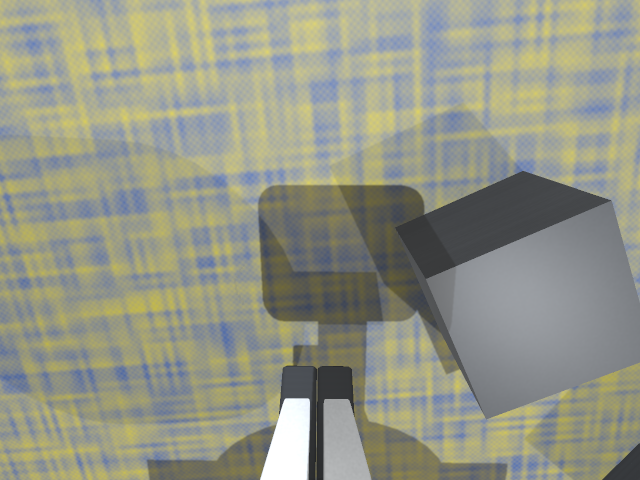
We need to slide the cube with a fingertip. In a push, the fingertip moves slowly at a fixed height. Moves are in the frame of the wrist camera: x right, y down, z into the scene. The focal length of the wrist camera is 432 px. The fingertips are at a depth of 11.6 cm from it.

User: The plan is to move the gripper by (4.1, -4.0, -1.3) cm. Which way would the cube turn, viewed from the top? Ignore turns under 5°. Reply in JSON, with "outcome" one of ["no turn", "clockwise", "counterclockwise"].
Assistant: {"outcome": "clockwise"}
